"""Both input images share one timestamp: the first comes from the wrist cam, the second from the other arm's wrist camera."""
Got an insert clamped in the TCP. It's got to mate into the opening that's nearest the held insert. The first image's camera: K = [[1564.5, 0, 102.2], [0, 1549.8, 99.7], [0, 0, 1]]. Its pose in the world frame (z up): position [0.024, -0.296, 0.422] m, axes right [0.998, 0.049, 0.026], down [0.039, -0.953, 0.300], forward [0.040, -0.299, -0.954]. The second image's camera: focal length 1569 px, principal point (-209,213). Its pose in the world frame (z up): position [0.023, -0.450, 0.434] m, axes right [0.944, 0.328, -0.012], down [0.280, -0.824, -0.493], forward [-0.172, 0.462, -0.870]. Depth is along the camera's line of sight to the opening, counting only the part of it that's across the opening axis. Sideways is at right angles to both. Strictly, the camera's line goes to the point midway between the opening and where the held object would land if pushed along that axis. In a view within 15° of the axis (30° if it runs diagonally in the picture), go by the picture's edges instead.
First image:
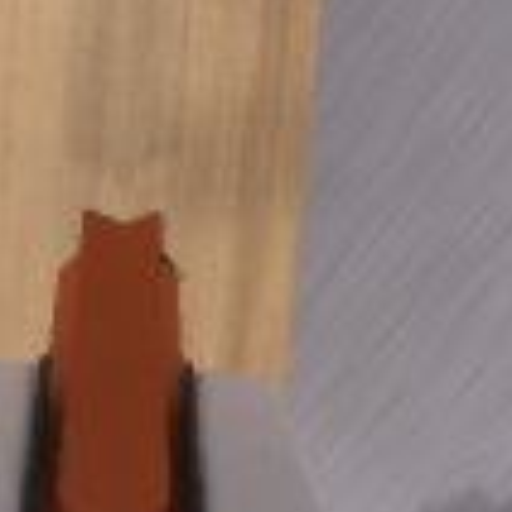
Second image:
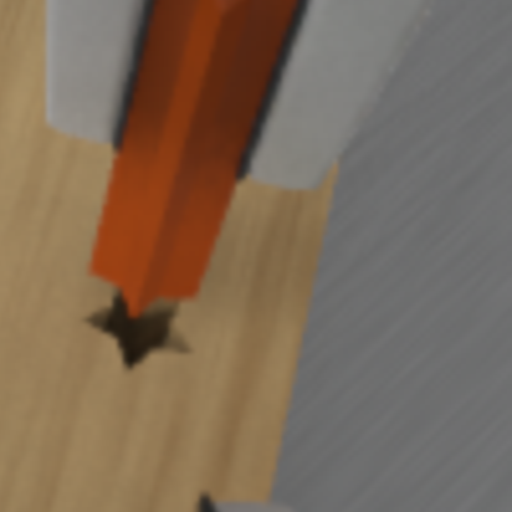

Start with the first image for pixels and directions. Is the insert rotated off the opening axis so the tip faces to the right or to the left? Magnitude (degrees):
right, 2.6°
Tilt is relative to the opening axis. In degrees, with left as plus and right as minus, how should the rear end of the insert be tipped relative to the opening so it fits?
-2.6°
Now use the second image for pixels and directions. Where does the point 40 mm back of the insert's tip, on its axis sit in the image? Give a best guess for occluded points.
(204,68)
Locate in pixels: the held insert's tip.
(144,274)
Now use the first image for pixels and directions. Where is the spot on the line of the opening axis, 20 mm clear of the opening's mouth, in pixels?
(136,342)
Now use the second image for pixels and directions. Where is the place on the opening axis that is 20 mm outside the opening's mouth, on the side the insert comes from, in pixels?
(175,239)
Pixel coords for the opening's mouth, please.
(141,320)
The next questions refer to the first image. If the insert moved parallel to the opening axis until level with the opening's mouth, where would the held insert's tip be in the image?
(116,233)
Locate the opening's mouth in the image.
(128,259)
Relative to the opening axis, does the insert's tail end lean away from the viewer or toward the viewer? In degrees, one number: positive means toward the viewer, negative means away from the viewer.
1.0
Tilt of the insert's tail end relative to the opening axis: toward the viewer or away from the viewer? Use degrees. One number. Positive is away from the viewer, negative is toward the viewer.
-1.0
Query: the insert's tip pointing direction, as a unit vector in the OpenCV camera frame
[0.02, -0.29, 0.96]
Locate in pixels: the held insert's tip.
(118,253)
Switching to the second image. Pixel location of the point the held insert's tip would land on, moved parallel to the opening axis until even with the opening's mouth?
(135,295)
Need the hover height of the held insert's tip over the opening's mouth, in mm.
5.6 mm
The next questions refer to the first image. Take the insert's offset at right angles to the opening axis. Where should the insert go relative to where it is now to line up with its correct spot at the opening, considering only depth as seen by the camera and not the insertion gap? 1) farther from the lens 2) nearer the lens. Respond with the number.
1
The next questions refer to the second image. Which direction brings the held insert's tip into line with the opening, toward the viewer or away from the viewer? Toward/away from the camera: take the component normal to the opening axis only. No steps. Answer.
toward
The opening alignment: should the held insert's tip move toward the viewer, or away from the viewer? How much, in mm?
toward, 2.8 mm
